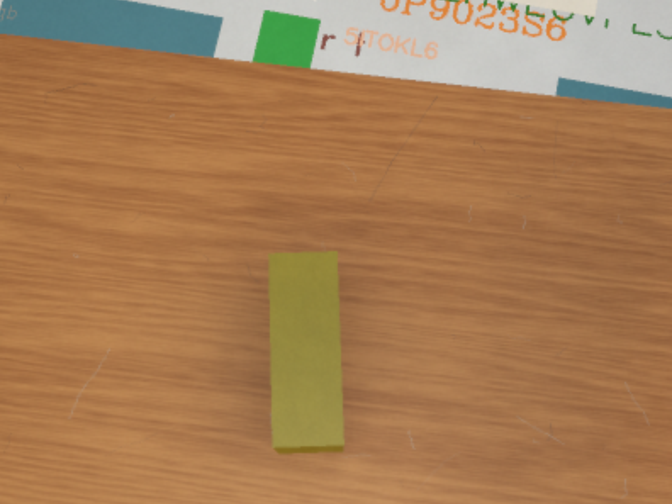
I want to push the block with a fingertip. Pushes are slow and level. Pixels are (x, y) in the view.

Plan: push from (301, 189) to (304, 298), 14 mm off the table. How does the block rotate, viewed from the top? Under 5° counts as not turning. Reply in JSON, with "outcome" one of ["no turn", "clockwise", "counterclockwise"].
{"outcome": "no turn"}
